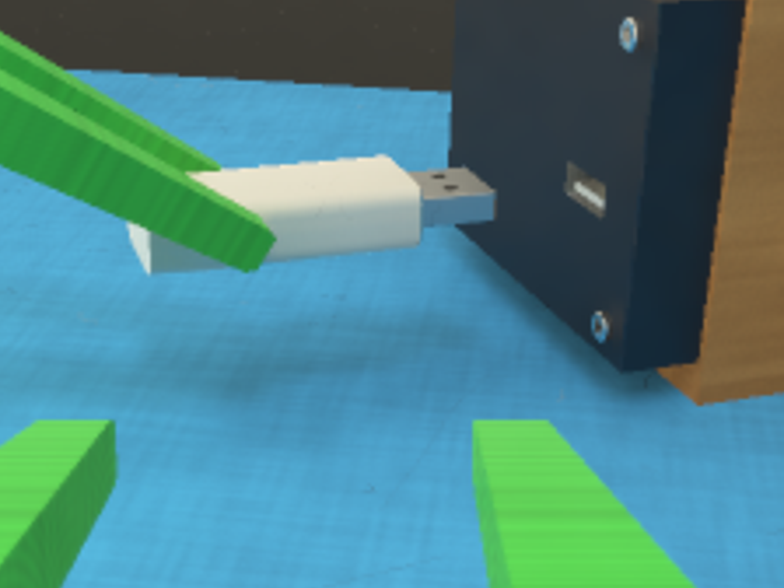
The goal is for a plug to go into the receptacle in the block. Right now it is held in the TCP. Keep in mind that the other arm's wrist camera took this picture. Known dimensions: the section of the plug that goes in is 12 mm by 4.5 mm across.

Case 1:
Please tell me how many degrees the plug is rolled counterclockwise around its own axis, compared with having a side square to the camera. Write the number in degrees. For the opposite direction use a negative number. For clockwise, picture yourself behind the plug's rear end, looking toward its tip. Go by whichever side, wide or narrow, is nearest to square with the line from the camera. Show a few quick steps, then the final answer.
Across its tip, its midline runs from (479, 207) to (480, 178)
Square to the camera, that would run from (481, 208) to (478, 177)
So it's rolled about 20° clockwise
=> -20
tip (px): (480, 193)
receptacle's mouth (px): (584, 189)
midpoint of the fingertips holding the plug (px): (241, 220)
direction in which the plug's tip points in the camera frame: [0.95, -0.14, 0.30]
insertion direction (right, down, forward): [0.94, -0.13, 0.32]
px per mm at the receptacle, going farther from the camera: 3.0
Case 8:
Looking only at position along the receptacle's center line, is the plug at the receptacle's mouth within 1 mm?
no
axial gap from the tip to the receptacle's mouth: 16.7 mm
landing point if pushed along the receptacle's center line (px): (581, 183)
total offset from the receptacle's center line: 1.5 mm
